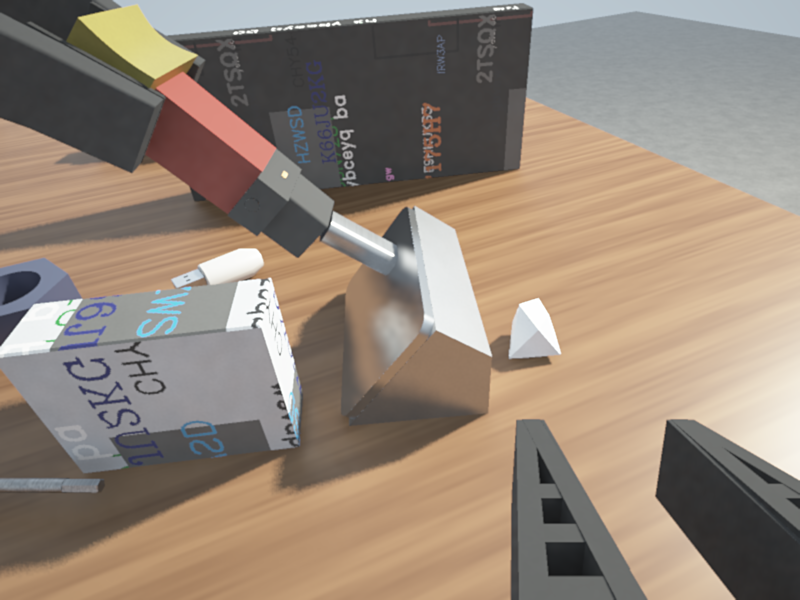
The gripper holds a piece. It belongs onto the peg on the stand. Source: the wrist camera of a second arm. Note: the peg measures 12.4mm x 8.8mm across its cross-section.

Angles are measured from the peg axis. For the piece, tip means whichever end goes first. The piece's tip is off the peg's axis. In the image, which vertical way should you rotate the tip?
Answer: Up

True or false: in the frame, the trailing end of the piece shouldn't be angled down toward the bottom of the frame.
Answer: False

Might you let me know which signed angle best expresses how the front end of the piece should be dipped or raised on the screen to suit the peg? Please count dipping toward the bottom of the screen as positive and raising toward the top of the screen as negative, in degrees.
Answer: -10.2°

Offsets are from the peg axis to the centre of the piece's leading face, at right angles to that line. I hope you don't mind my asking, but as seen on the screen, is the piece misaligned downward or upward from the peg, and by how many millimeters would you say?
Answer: Downward, 2 mm
